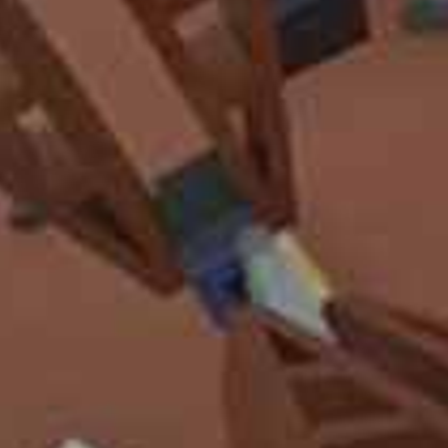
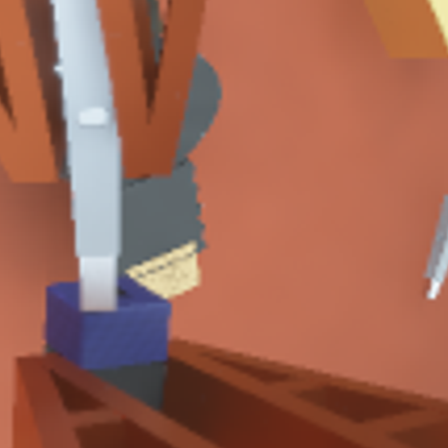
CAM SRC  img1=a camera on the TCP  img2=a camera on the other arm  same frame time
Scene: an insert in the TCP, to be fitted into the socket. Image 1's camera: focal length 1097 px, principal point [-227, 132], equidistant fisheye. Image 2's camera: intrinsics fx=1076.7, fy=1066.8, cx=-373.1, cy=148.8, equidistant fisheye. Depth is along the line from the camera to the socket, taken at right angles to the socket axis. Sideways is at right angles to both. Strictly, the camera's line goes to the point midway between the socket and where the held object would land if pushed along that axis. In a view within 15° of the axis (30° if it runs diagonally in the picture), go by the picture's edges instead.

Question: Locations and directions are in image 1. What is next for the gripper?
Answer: Swing the insert's back end 12 degrees to the near side, pivoting on its tip. Roll it 23 degrees counterclockwise, as seen from its back end. Move the insert 4 mm left and 7 mm to the far side. Then guide it straight in.
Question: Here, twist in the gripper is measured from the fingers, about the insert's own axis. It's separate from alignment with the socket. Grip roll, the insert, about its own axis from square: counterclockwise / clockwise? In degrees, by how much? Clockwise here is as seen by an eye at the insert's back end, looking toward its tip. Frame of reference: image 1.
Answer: Can't tell exactly from this view: somewhere between 26 degrees clockwise and 20 degrees counterclockwise. A closer look or another angle would help.
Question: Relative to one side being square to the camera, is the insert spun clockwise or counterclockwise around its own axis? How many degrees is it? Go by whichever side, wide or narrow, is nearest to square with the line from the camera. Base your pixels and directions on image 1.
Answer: Hard to tell from this view: probably between 44 degrees clockwise and 2 degrees counterclockwise. I'd look again from closer, or from another side.
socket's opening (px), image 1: [240, 286]
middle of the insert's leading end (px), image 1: [252, 235]
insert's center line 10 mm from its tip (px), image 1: [278, 295]
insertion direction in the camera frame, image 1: [0.10, -0.47, 0.88]
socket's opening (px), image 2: [108, 292]
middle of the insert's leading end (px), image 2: [97, 309]
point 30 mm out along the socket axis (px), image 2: [115, 21]
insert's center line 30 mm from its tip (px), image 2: [84, 23]
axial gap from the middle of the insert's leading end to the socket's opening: 1 mm
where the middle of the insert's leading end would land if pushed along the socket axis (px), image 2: [97, 314]
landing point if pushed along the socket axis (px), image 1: [251, 233]
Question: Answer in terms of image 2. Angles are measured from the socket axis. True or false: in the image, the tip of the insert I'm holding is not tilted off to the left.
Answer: True
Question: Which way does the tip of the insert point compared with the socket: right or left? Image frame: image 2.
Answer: Right
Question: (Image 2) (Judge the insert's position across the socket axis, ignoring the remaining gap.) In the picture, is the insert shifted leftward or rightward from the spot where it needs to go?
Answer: It's shifted leftward.
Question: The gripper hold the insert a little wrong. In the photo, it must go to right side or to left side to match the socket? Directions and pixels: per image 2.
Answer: Right side
